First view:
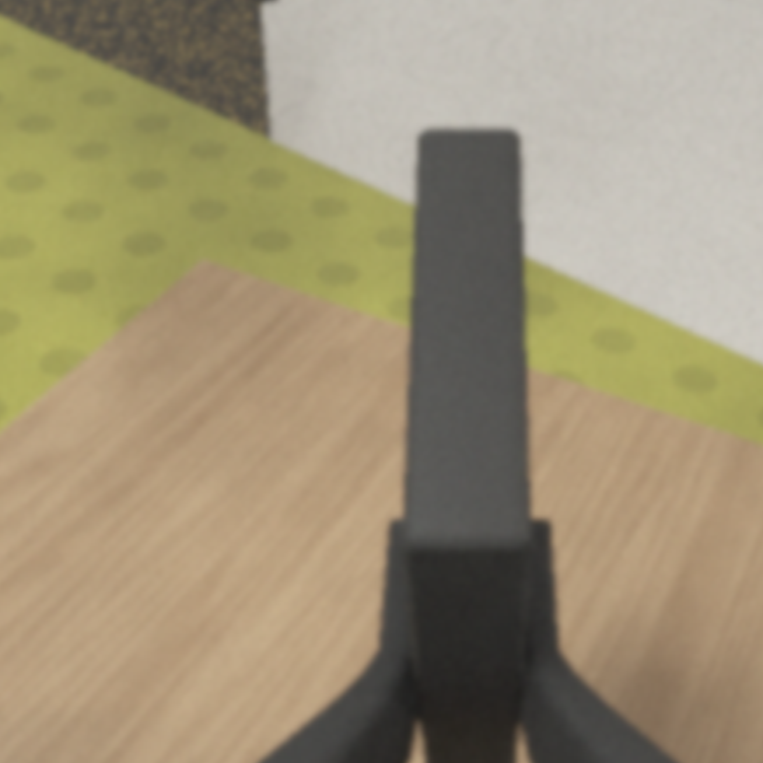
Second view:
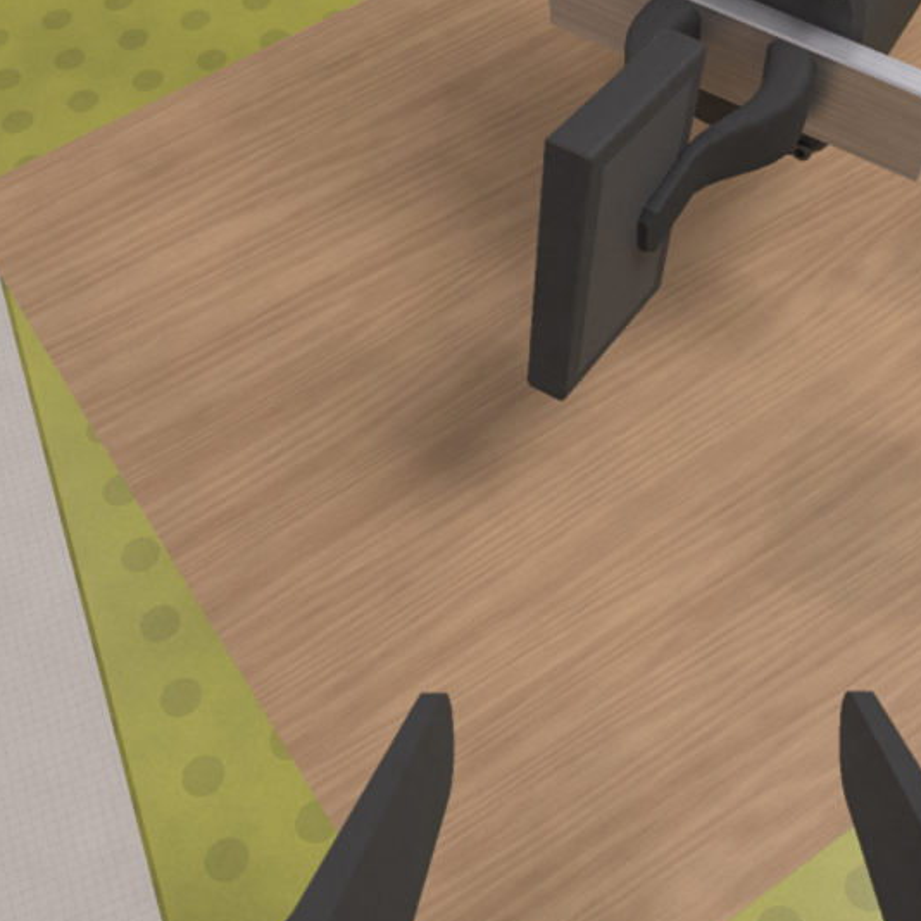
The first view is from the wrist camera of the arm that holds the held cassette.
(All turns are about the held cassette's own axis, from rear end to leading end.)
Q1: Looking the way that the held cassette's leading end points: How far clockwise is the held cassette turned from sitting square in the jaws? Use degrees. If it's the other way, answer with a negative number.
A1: 0

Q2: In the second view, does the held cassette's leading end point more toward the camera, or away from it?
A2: toward
